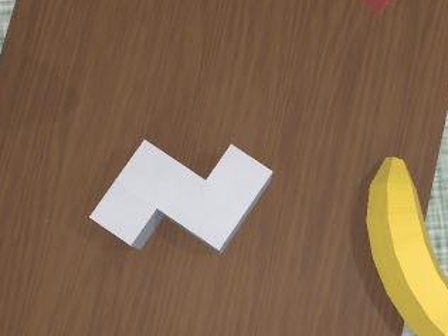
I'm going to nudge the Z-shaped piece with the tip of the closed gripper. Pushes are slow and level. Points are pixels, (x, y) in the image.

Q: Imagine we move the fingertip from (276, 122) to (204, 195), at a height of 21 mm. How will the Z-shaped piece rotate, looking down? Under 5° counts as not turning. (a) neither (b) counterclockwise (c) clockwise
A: c
